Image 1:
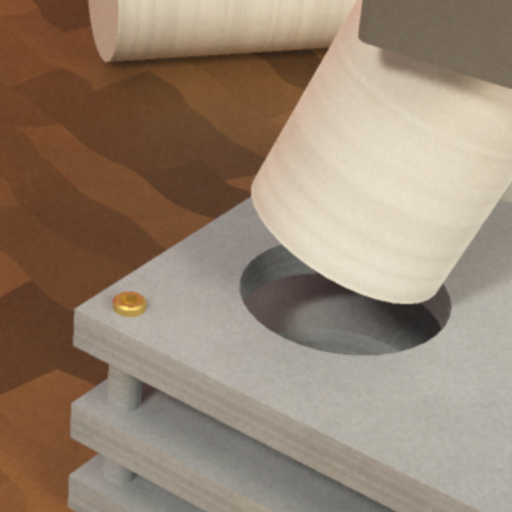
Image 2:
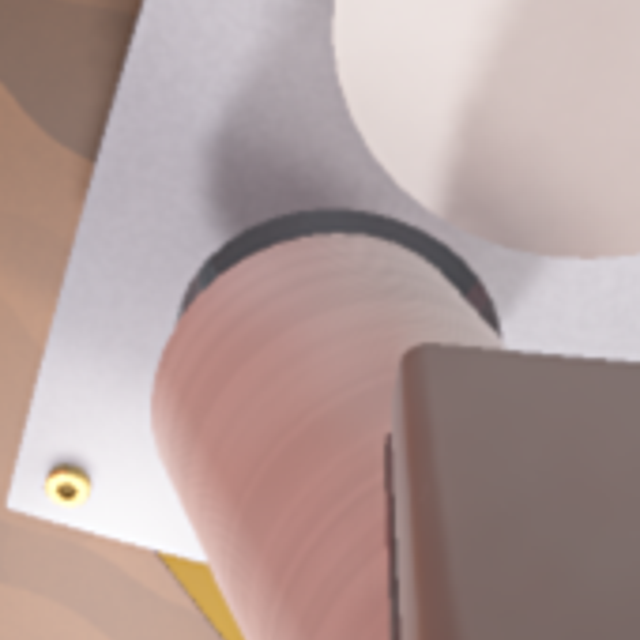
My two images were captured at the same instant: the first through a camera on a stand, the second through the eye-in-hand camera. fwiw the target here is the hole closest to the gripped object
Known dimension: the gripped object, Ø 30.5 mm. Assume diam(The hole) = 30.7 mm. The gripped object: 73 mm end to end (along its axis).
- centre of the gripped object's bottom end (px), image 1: [346, 233]
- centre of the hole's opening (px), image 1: [345, 293]
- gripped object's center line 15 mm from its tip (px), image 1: [399, 148]
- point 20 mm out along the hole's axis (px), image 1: [363, 172]
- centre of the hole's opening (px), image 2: [338, 351]
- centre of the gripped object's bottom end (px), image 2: [318, 394]
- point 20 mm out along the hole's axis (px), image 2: [329, 489]
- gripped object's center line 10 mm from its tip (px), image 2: [355, 449]
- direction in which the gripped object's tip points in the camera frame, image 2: [-0.47, -0.36, 0.81]
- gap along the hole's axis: 0.89 cm
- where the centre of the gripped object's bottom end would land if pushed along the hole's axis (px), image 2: [323, 336]
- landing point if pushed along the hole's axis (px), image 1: [338, 286]
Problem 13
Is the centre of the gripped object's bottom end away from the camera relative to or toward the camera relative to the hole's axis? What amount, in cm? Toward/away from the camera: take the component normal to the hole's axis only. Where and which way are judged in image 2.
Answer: toward, 0.15 cm
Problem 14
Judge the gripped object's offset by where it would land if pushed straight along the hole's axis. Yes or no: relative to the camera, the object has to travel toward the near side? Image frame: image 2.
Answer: No
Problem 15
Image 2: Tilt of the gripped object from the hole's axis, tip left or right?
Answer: left
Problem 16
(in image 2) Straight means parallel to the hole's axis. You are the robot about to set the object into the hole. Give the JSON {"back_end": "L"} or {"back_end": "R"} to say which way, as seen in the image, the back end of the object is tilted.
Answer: {"back_end": "R"}
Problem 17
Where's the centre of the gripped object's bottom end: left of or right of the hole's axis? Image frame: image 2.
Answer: left
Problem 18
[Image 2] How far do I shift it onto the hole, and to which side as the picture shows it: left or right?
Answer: 1.5 mm to the right
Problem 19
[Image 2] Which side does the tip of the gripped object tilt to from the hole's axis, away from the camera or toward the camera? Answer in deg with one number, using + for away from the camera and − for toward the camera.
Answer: 10
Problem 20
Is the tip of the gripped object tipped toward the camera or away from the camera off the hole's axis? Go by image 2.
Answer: away
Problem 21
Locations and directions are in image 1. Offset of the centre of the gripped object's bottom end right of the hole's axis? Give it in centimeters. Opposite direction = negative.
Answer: -0.11
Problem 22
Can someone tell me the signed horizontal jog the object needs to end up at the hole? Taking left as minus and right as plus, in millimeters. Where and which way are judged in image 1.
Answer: +1.1 mm
